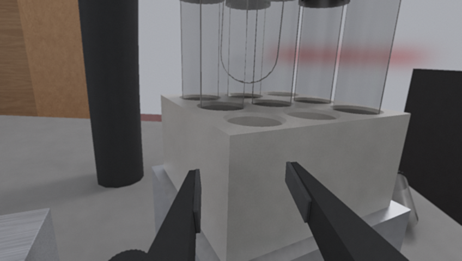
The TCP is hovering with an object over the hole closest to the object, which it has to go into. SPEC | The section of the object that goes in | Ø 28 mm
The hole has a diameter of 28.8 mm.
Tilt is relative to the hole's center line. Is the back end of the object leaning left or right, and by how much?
Right, 2°

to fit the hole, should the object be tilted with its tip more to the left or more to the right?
right

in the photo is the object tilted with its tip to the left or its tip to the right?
left

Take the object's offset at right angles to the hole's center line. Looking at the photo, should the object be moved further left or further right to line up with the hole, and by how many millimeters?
Further right, 4.8 mm

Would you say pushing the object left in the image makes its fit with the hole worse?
Yes

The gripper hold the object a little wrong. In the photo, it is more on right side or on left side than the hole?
Left side
